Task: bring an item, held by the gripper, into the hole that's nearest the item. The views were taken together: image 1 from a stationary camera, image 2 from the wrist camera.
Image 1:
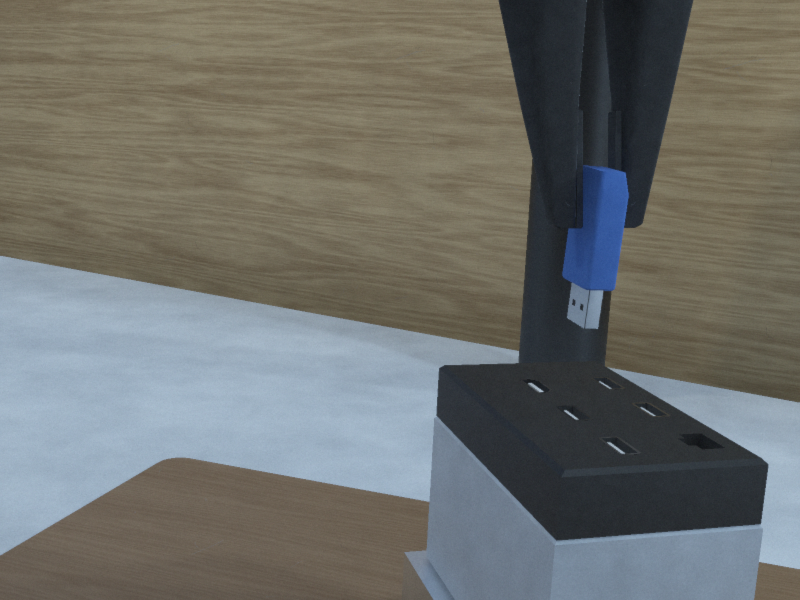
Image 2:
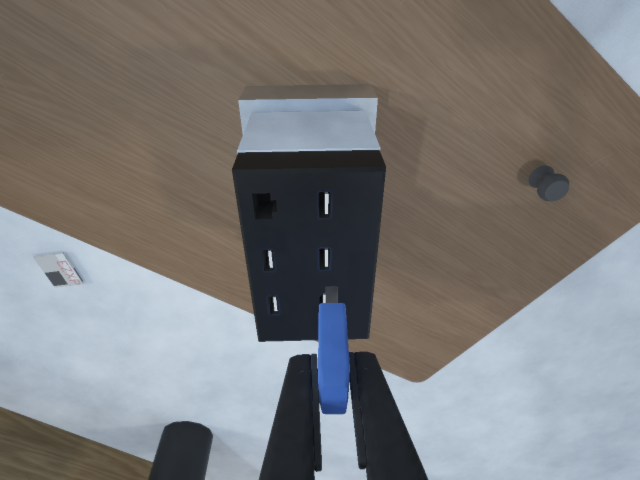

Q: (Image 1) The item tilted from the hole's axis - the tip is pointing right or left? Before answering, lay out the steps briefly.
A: Tip at (582, 323)
30 mm back along its center line: (596, 222)
If it were straight, that would be at (591, 221)
The difference has a component of 5.4 px right
At about 3.56 px/mm, that's 5.4 / 3.56 = 1.5 mm
Its rear end leans asin(1.5 / 30) = 3° that way, so its tip points left
Answer: Left
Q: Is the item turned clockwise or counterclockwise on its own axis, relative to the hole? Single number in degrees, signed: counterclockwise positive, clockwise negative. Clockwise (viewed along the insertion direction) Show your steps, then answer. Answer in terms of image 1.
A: Across its tip, its midline runs from (575, 323) to (589, 323)
Matched to the hole, that would run from (575, 323) to (589, 323)
So it's rolled about 0°
Answer: 0
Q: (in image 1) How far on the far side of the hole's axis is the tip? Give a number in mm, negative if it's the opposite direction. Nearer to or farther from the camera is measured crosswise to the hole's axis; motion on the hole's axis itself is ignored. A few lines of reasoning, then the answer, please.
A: Image 1: tip at (582, 323), hole at (574, 412)
Image 2: tip at (331, 297), hole at (324, 259)
Let g be the gap along the axis, d the offset away from image 1's camera, and s the offset to the right in image 1
s ≈ 0.0 mm
In image 1 it looks 26.0 mm out along the axis: 0.95 g + 0.3 d = 26.0
In image 2 it looks 1.8 mm across the axis (right is positive): -0.49 d - 0.87 s = 1.8
Solving: g = 28.5 mm, d = -3.7 mm
Answer: -3.7
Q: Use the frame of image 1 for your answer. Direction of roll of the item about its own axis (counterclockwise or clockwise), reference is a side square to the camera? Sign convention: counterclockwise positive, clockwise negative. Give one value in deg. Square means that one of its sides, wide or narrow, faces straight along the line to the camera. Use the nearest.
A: 27
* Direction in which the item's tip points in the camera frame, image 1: [-0.09, 0.97, 0.23]
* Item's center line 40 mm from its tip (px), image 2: (333, 385)
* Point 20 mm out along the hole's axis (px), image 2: (326, 289)
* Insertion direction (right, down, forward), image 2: [-0.03, -0.58, 0.81]
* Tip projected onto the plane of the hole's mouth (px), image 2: (328, 253)
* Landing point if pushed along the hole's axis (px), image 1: (574, 416)
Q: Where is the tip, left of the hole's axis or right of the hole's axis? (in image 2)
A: Right
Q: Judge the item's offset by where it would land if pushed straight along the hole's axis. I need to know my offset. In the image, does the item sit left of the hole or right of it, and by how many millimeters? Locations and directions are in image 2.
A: Right of it, 1.8 mm
